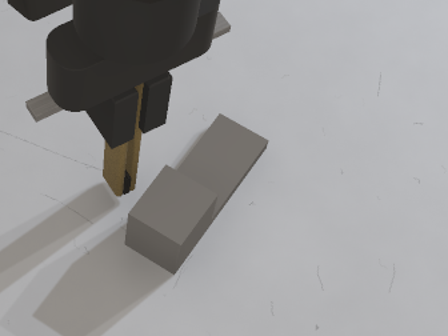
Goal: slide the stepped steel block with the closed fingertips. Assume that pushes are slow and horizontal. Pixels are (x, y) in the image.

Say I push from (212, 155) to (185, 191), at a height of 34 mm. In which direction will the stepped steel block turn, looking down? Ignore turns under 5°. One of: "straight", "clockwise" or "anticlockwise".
straight
